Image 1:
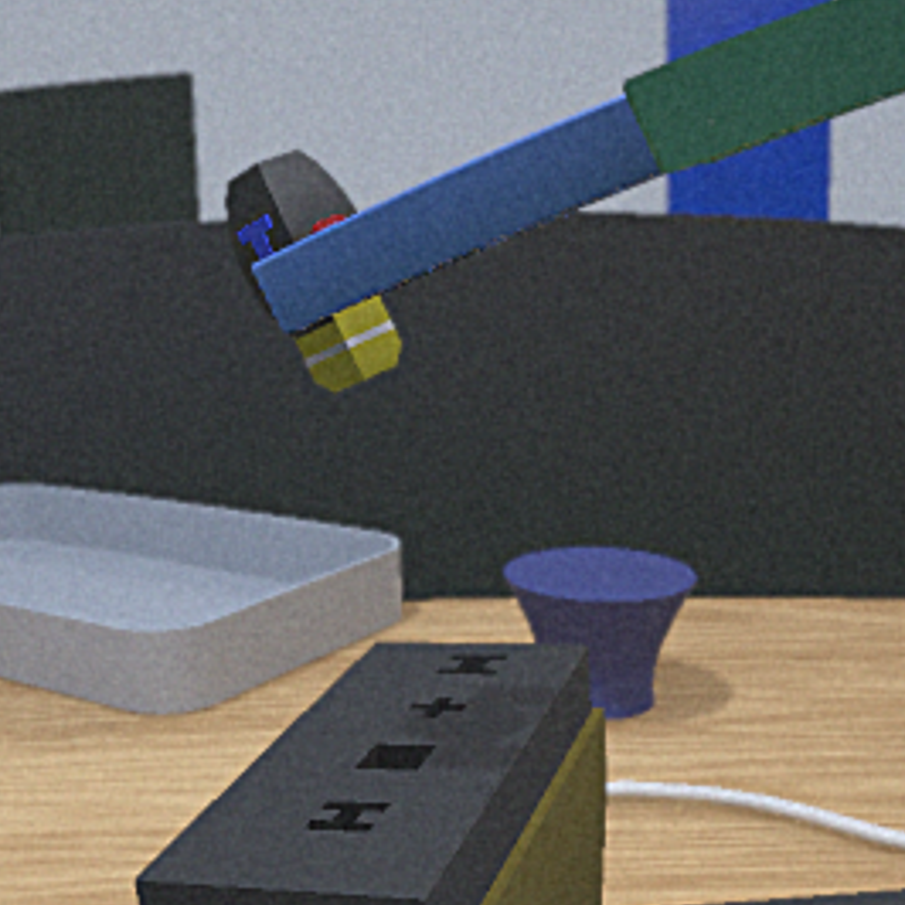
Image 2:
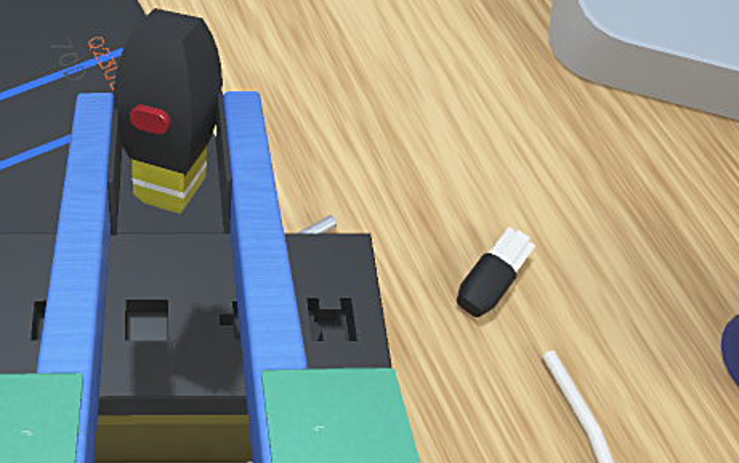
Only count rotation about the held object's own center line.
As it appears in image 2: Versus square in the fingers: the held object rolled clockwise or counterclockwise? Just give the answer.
clockwise
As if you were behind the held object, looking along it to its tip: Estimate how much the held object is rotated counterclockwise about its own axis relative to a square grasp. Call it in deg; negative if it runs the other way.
-26
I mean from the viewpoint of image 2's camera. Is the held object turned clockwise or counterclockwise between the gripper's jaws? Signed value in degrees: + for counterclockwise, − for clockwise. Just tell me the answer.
-26
